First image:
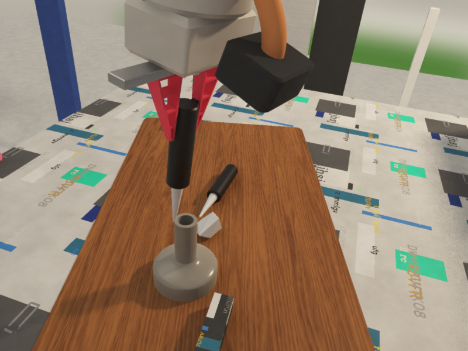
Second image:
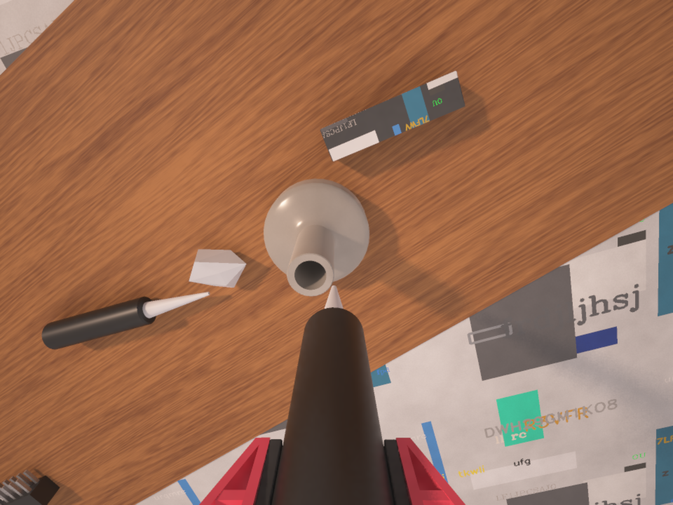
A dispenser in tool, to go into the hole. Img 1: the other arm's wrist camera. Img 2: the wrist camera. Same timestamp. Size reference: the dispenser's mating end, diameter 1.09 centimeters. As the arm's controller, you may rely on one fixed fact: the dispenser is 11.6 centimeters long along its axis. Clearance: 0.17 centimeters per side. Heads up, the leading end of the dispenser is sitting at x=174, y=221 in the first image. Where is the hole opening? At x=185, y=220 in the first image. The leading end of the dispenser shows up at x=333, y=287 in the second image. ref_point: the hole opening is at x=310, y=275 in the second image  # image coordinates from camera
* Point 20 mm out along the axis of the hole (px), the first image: x=185, y=202
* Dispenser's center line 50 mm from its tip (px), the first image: x=178, y=176
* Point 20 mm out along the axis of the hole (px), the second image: x=307, y=296
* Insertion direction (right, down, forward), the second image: [0.00, -0.35, 0.94]
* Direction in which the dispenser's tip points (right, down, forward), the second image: [-0.01, -0.24, 0.97]
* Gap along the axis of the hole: 3.3 mm
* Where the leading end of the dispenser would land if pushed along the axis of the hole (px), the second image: x=334, y=284
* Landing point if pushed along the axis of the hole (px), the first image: x=174, y=223
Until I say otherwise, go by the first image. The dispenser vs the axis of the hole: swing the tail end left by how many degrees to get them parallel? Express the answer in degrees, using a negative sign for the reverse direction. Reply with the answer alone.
+5
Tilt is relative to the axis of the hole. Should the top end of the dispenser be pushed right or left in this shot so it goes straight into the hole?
Left.
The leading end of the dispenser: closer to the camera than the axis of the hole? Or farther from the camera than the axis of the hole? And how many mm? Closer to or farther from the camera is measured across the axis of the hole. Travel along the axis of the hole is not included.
Closer, 4.8 mm
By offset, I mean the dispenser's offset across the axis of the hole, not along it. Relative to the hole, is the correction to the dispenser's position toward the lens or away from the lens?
Away from the lens
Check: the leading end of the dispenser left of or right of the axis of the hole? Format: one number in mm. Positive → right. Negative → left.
-10.4
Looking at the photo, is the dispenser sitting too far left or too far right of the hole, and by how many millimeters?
Too far left, 10.4 mm
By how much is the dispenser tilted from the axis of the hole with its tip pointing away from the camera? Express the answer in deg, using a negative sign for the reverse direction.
+4
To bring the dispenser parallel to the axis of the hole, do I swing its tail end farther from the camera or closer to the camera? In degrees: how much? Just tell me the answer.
Farther, 4 degrees
